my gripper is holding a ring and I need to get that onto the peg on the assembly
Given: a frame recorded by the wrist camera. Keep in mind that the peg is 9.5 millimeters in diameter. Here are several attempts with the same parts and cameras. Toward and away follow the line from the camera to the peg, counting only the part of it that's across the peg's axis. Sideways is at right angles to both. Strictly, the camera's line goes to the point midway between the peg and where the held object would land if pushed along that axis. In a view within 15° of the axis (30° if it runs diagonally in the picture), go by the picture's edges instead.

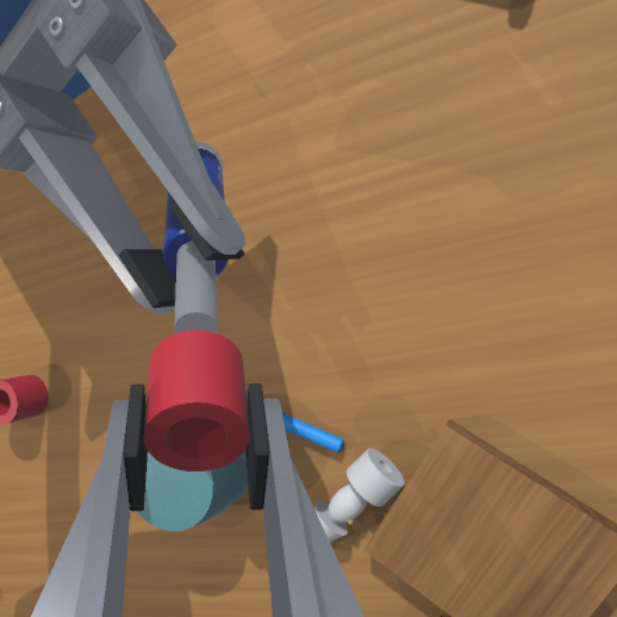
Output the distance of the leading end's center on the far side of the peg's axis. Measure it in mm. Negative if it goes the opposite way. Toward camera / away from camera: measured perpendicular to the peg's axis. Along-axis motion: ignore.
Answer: 0.0
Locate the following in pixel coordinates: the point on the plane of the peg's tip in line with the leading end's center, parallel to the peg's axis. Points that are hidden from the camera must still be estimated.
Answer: (196, 329)
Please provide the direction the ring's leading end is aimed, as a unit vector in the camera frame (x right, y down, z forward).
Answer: [-0.03, -0.63, 0.77]

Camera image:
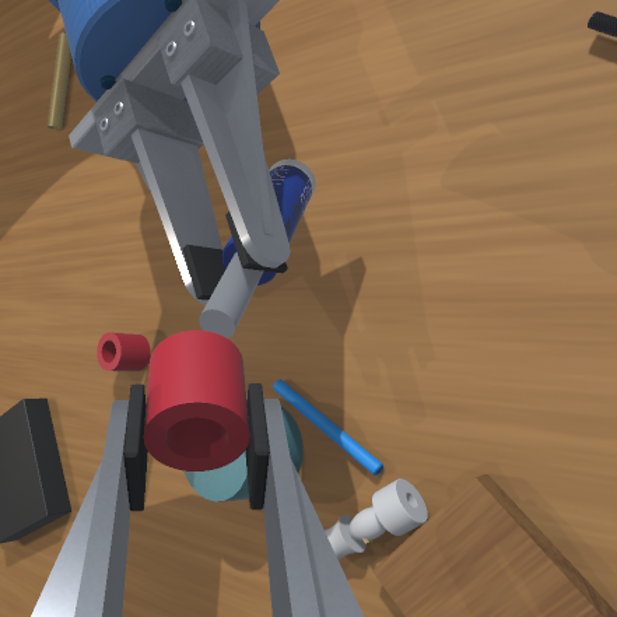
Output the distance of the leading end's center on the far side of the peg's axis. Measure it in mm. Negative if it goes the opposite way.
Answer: -14.7
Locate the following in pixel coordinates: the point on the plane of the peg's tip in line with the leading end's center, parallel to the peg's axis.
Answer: (237, 284)
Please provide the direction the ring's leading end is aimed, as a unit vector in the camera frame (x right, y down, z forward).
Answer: [-0.03, -0.63, 0.77]

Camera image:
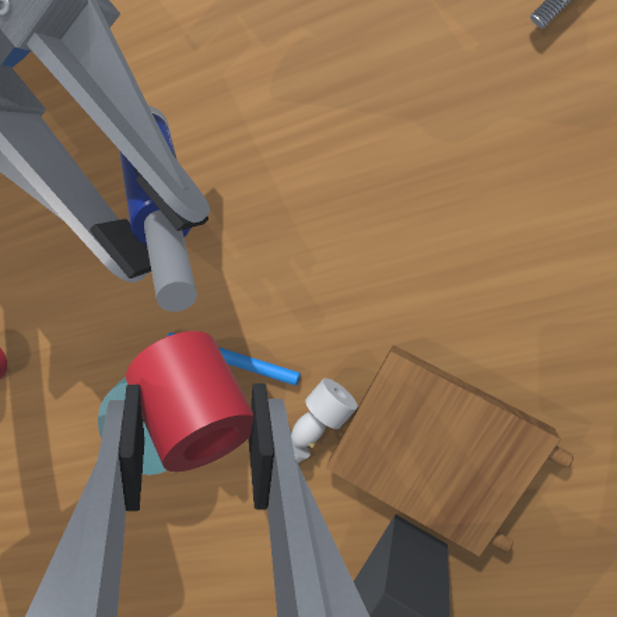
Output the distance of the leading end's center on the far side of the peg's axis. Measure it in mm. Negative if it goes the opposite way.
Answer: -7.5
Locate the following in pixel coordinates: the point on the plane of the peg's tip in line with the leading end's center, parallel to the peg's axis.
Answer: (155, 276)
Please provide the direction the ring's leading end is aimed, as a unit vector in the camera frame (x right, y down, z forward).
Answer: [-0.42, -0.76, 0.49]

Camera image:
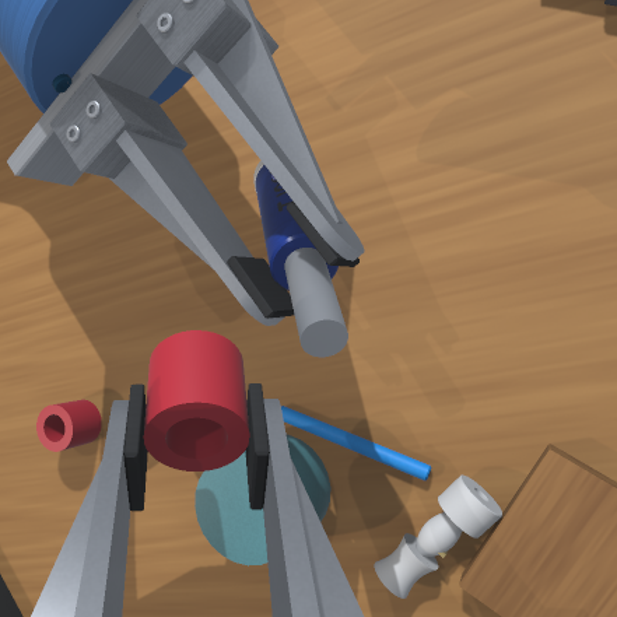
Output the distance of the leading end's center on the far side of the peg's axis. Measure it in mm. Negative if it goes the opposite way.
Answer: 2.1
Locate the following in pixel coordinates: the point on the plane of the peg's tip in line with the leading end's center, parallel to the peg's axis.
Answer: (196, 362)
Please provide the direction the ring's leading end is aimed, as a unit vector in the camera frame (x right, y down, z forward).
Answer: [-0.03, -0.63, 0.77]

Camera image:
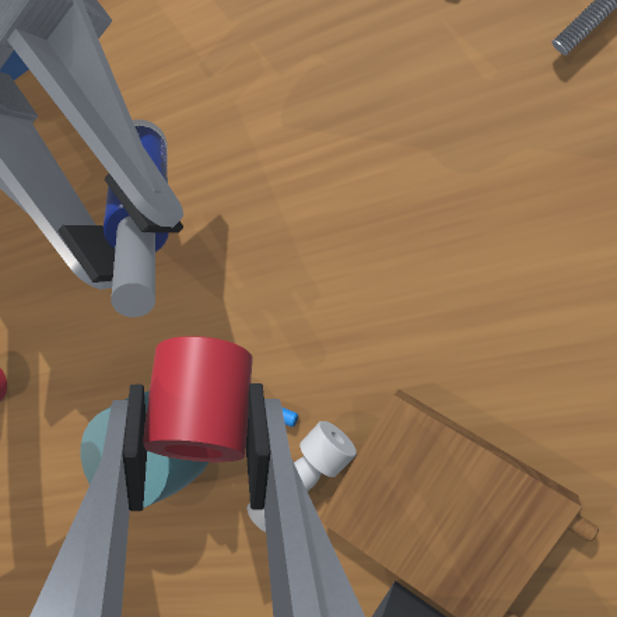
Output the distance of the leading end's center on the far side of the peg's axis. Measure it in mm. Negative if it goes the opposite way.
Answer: -1.7
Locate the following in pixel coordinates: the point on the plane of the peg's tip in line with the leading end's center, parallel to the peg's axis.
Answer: (199, 293)
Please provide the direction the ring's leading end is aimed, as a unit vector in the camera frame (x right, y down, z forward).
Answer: [0.09, -0.92, 0.39]

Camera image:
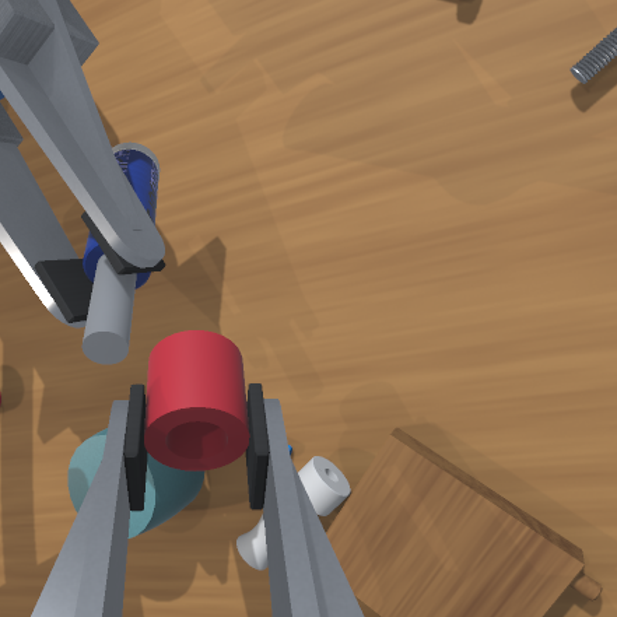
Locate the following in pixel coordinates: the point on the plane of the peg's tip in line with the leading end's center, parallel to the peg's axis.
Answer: (195, 346)
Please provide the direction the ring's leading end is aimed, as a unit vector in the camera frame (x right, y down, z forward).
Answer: [-0.04, -0.68, 0.74]

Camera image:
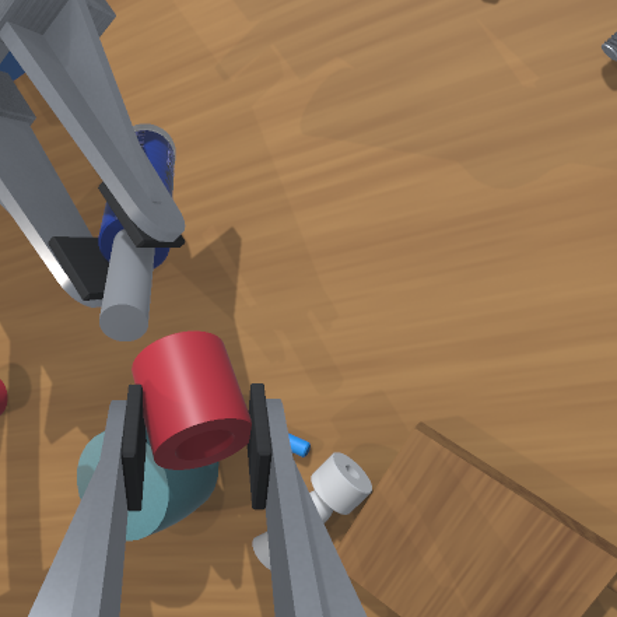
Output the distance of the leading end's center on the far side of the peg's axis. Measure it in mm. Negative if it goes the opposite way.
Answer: 5.2
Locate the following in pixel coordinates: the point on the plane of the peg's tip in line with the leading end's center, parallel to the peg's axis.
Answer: (178, 347)
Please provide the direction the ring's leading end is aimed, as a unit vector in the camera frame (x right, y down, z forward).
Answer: [-0.28, -0.78, 0.56]

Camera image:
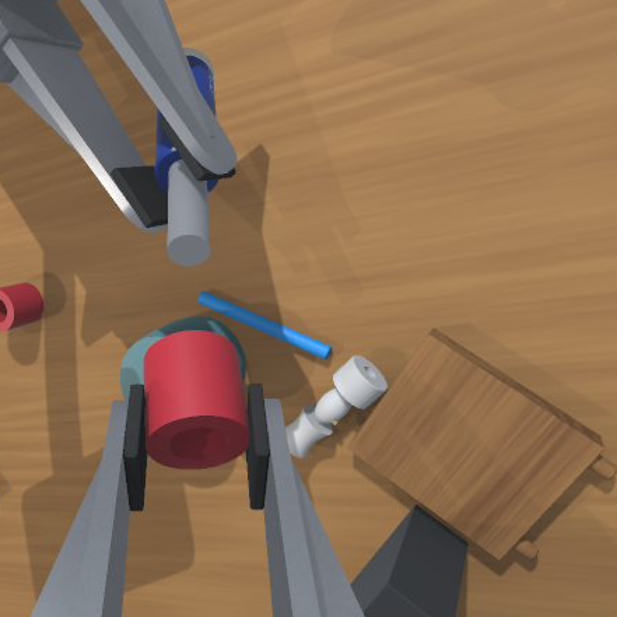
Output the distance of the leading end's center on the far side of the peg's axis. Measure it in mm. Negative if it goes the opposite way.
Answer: 5.3
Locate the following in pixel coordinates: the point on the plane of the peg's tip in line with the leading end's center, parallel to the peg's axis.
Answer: (189, 268)
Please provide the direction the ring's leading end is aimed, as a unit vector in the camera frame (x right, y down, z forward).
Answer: [-0.10, -0.75, 0.66]
